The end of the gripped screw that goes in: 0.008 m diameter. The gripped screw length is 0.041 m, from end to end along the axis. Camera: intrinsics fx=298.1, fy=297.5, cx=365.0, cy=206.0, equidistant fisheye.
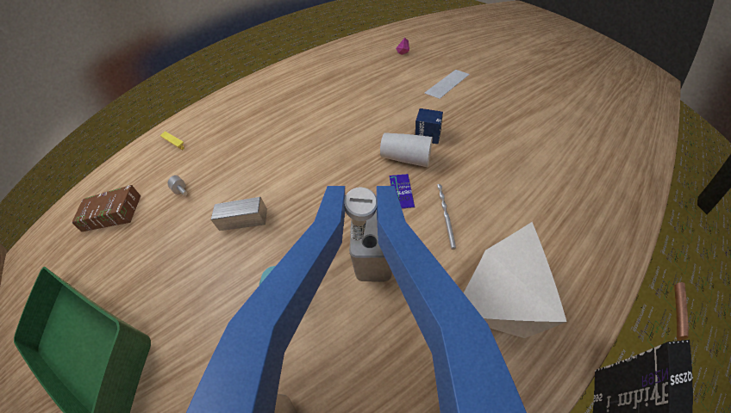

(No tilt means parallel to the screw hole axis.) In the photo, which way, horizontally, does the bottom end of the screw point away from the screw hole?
Left
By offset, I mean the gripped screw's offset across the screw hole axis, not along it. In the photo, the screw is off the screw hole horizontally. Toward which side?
The left side
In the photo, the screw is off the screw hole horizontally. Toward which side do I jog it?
The right side
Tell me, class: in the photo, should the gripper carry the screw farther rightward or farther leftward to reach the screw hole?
It should carry it farther rightward.
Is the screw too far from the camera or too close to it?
Too close to the camera, by 1.8 mm.
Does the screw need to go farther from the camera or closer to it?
Farther from the camera, by 1.8 mm.
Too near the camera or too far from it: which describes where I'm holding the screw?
Too near the camera.
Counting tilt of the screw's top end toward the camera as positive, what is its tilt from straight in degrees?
12°
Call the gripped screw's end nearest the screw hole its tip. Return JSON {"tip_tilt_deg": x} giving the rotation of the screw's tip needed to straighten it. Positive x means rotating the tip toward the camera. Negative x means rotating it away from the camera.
{"tip_tilt_deg": 12}
